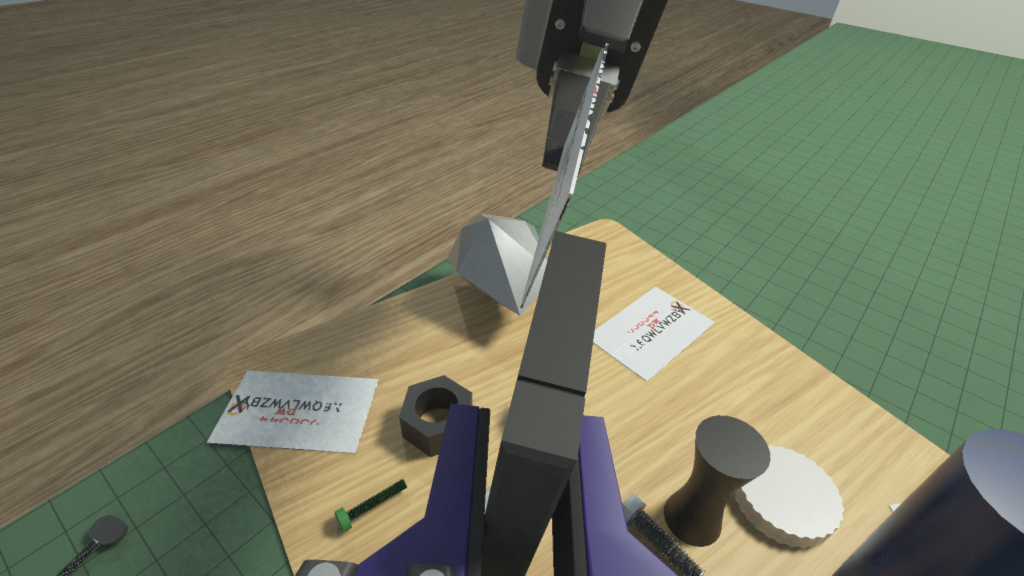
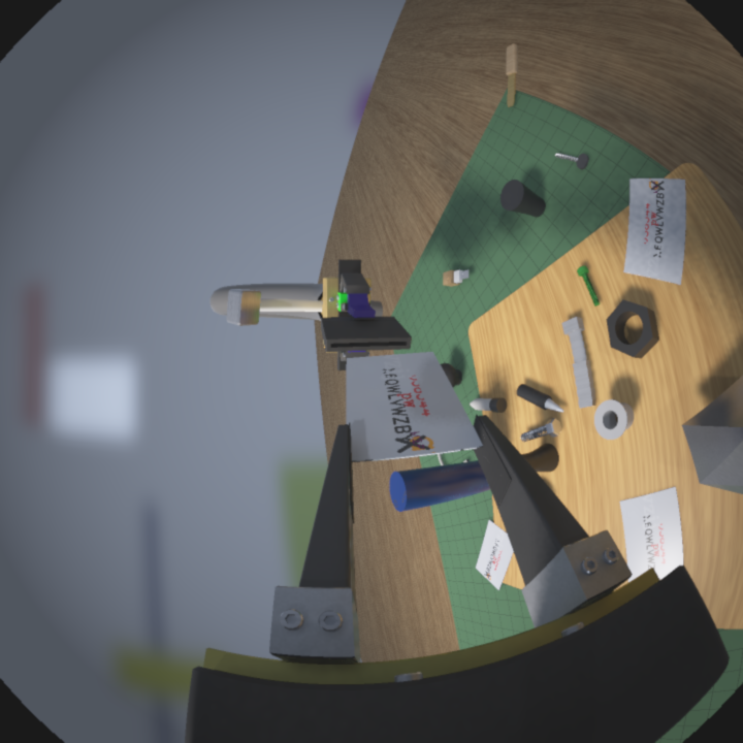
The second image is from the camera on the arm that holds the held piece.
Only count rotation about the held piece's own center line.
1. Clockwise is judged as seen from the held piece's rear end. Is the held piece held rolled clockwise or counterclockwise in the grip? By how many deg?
3° counterclockwise
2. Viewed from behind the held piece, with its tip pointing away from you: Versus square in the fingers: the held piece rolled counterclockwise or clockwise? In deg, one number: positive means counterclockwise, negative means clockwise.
3
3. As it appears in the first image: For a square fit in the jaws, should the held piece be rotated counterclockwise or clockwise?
counterclockwise
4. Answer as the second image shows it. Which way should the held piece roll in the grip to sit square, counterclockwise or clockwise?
clockwise
